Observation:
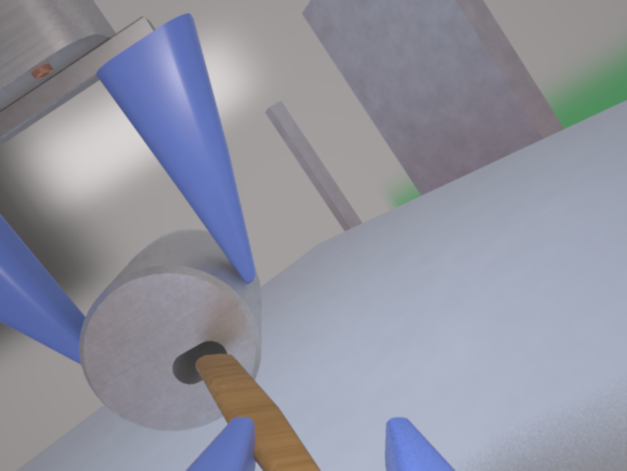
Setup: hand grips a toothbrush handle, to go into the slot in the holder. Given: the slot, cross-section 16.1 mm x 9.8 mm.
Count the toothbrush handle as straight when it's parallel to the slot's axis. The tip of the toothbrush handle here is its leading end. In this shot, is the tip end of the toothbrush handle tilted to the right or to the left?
It's tilted to the left.
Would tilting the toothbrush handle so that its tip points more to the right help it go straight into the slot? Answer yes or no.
yes
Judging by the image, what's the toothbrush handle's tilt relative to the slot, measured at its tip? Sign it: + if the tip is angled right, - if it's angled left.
-13°
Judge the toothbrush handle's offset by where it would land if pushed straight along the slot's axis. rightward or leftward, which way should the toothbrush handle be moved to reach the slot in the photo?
leftward
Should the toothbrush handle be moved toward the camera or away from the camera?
away from the camera
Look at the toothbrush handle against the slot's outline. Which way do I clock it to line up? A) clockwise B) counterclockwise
B
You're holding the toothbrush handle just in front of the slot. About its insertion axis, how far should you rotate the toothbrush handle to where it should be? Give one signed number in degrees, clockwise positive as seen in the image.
-31°
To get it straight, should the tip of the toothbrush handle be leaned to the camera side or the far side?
Lean it 14° to the camera side.
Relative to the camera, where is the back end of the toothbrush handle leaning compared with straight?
Toward the camera
